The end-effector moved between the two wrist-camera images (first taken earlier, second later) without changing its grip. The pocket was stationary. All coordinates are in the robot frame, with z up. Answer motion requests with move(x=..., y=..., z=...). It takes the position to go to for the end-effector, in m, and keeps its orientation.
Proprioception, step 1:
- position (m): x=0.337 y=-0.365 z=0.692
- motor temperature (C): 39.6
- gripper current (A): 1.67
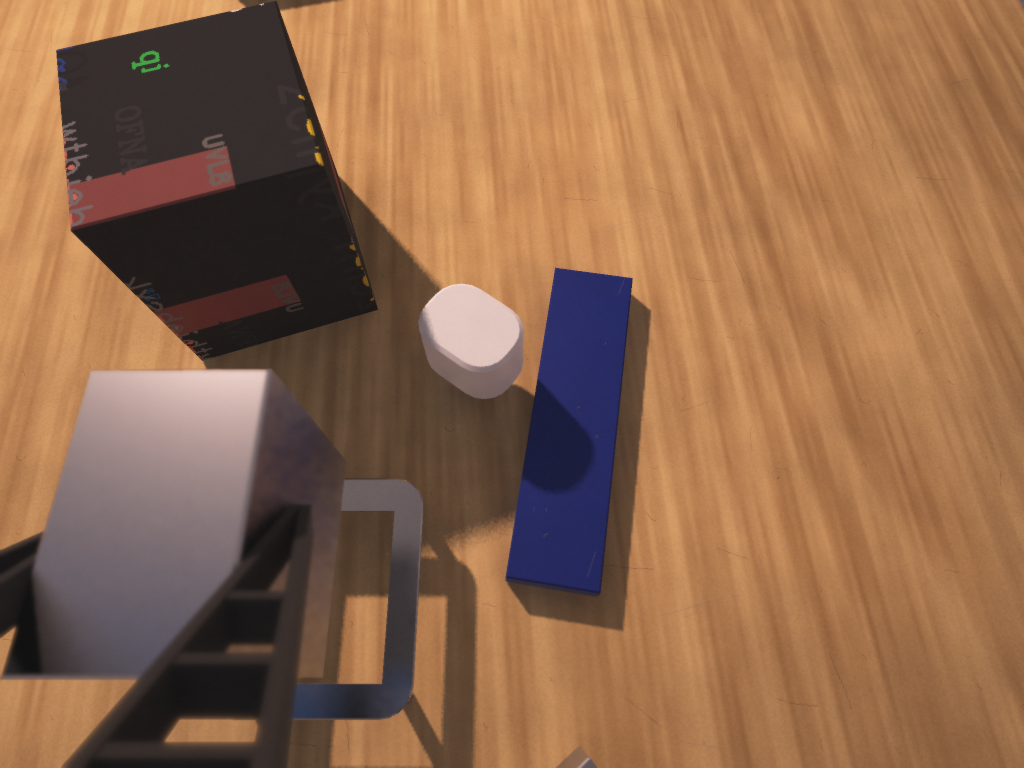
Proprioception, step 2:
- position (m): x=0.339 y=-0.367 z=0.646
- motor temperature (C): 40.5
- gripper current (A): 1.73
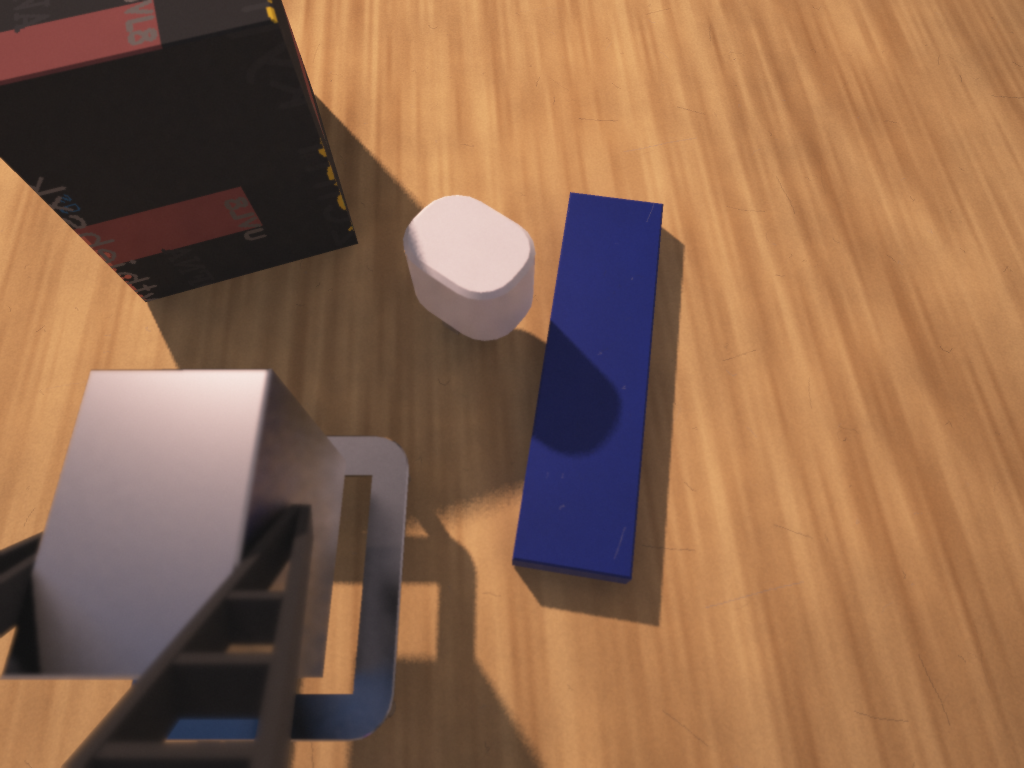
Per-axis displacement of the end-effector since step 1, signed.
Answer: x=0.002 y=-0.002 z=-0.046
